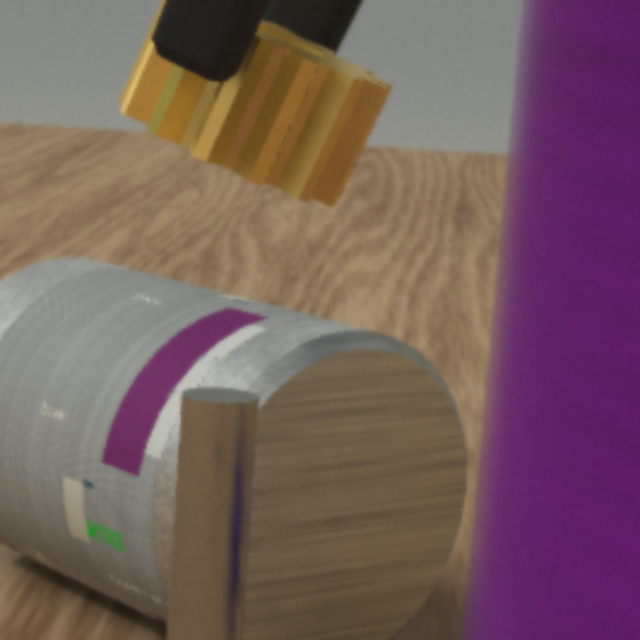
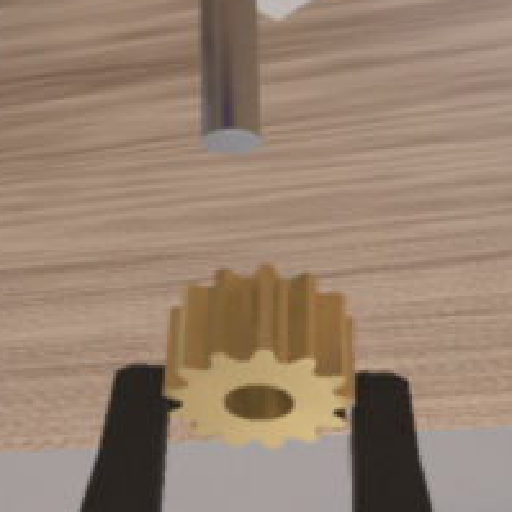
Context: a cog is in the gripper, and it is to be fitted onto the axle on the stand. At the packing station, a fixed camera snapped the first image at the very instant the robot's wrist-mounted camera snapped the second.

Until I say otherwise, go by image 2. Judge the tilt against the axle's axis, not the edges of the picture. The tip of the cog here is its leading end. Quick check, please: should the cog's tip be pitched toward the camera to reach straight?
Yes

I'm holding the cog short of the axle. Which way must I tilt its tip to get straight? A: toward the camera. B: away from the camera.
A

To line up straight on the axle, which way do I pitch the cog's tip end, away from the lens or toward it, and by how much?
Toward the lens, 20.8°

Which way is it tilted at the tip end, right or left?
right

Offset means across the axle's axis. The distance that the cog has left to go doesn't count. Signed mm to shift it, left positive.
3 mm

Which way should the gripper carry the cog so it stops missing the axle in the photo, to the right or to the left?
It should carry it to the left.

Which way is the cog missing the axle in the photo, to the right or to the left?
It's missing it to the right.
